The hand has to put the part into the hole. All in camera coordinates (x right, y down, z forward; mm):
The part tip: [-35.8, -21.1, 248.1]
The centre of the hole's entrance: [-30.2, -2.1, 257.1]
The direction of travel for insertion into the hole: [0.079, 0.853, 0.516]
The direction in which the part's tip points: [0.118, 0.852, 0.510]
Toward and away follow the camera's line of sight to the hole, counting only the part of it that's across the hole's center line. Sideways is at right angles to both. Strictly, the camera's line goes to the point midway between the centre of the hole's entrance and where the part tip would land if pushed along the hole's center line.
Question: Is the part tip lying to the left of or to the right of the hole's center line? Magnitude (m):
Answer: Left, 0.0034 m
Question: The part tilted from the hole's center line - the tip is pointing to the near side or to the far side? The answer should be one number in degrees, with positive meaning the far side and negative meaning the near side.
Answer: -1
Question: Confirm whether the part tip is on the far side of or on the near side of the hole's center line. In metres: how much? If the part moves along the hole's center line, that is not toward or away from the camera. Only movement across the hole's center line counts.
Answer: Far side, 0.0028 m
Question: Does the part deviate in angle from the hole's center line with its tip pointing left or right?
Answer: Right
